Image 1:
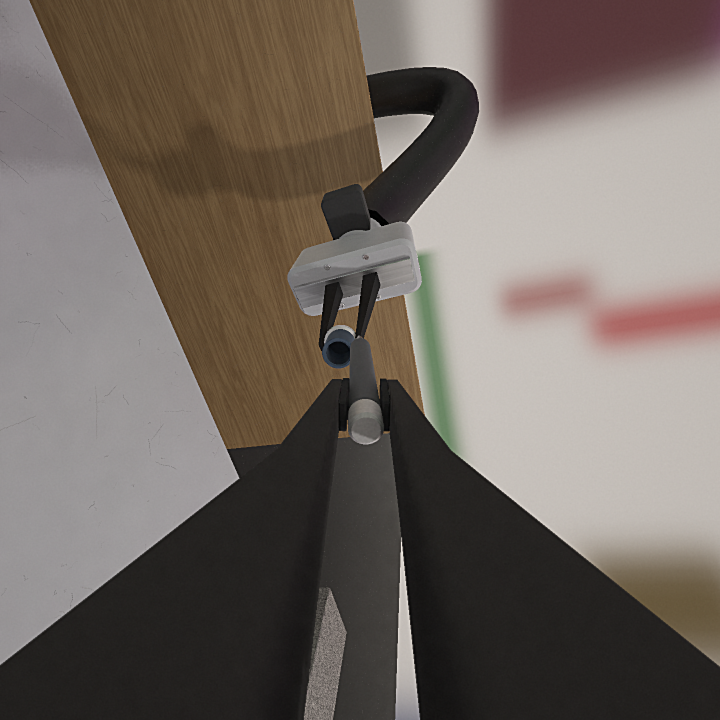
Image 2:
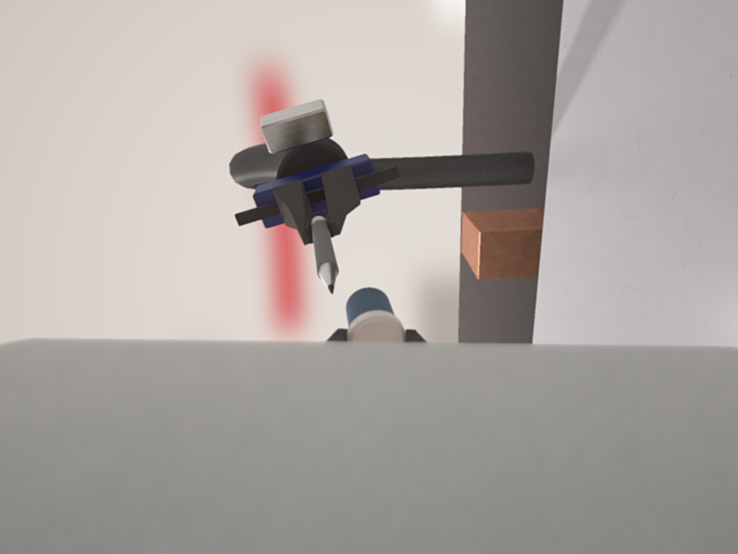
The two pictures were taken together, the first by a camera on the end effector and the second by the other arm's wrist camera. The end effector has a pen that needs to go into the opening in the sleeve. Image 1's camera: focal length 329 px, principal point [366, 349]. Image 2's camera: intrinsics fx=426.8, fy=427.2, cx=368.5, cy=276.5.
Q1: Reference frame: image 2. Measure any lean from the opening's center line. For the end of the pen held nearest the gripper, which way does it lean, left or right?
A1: left
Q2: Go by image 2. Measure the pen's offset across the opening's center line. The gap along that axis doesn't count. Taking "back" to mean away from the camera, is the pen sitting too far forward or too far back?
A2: too far forward
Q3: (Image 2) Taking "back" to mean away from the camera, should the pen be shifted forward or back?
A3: back
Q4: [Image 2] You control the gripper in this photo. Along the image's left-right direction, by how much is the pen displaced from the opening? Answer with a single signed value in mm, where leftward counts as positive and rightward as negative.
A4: +13.2 mm
